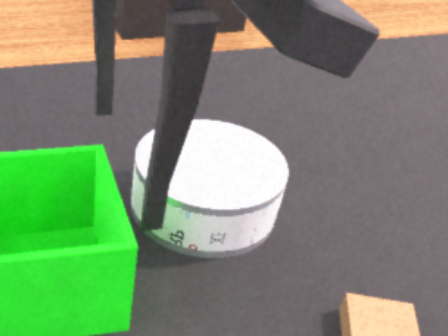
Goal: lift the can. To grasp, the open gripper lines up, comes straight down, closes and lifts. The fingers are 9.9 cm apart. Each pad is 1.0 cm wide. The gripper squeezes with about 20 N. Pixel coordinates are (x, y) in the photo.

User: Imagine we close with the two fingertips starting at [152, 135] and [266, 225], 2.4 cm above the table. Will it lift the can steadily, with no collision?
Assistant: Yes.
